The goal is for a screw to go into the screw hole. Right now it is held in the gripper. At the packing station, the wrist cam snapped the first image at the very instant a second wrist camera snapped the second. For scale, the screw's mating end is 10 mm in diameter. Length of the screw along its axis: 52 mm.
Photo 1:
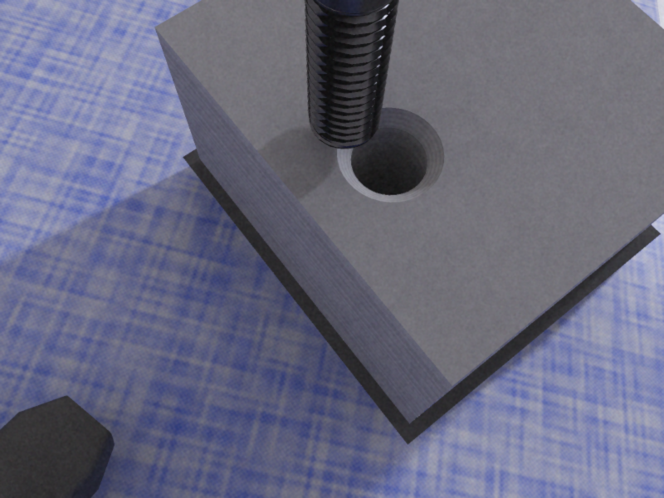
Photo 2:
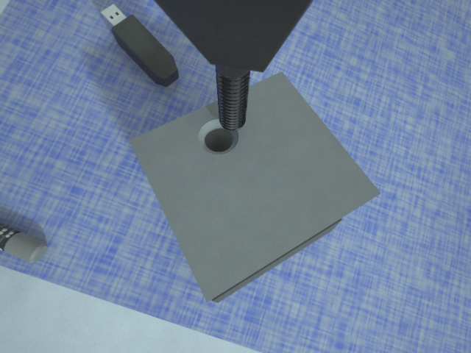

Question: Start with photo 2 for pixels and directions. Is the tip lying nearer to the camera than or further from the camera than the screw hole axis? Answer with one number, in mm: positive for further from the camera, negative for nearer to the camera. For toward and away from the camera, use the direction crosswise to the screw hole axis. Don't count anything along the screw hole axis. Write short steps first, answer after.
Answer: Photo 2: tip at (232, 120), screw hole at (218, 136)
Photo 1: tip at (344, 119), screw hole at (390, 153)
Let g be the gap along the axis, d the offset away from photo 2's camera, and s the offset to the right in photo 2
s ≈ 5.3 mm
In photo 2 it looks 5.5 mm out along the axis: 0.51 g + 0.86 d - 0.05 s = 5.5
In photo 1 it looks 3.3 mm out along the axis: 0.5 g - 0.33 d + 0.8 s = 3.3
Solving: g = 1.8 mm, d = 5.6 mm
So: 5.6

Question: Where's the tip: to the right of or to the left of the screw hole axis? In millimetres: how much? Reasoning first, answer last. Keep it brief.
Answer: Tip at (232, 120), screw hole at (218, 136)
Gap along the axis ≈ 1.9 mm
Pushed straight in, it lands at (232, 123)
Its miss has a component of 14.2 px to the right
Scale that way ≈ 2.69 px/mm
Offset = 14.2 / 2.69 = 5.3 mm
So: right, 5.3 mm
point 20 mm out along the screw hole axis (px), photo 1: (409, 62)
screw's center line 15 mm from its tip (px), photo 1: (348, 48)
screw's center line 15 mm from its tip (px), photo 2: (232, 92)
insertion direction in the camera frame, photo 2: [-0.02, 0.36, 0.93]
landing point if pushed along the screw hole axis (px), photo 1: (343, 126)
